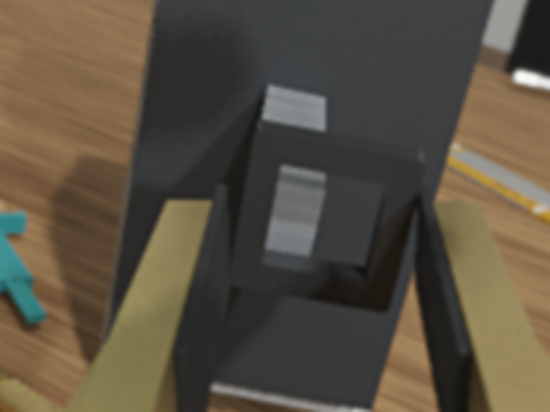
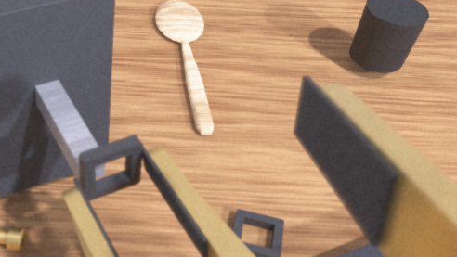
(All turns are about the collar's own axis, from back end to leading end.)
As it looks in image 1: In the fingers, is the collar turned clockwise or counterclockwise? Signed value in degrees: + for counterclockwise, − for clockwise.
-11
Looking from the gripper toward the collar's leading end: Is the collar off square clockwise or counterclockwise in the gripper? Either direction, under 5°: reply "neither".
clockwise
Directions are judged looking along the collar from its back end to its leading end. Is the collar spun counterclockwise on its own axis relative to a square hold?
no
